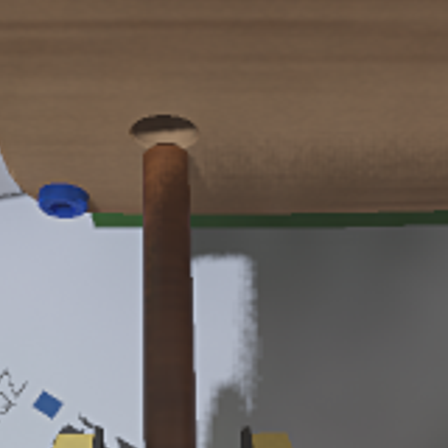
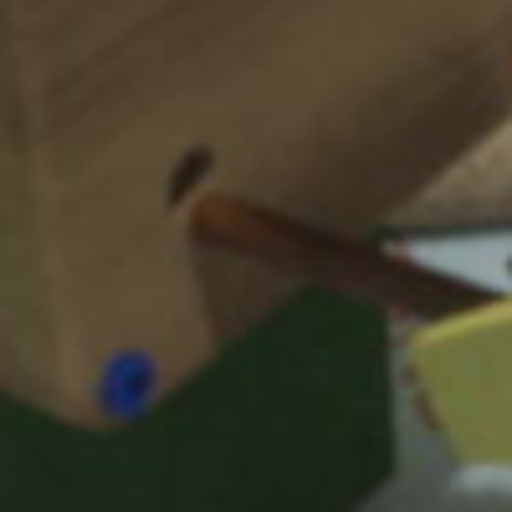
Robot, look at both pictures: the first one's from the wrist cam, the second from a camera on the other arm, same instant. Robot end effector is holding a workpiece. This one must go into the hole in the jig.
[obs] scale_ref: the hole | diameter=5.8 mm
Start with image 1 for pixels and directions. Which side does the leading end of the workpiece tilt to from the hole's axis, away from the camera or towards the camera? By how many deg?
away, 1°
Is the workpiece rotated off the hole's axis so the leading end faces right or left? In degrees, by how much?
left, 2°
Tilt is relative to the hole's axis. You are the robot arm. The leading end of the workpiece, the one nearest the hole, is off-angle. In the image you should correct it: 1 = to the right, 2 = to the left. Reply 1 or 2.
1
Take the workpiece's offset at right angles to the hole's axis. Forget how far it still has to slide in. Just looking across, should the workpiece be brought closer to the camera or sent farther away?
closer
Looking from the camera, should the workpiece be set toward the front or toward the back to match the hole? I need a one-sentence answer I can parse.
It should be set toward the front.
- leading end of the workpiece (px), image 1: (165,149)
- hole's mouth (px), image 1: (164,133)
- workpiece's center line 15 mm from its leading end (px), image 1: (168,302)
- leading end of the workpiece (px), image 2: (198,212)
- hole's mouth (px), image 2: (193,184)
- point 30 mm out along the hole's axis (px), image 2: (496,303)
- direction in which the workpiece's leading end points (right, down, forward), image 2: [-0.84, -0.37, 0.39]
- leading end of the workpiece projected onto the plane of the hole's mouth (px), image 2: (196,212)
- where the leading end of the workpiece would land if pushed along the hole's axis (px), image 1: (165,147)
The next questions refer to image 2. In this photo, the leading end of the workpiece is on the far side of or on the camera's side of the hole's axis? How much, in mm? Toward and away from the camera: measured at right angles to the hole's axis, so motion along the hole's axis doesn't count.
far side, 1.7 mm
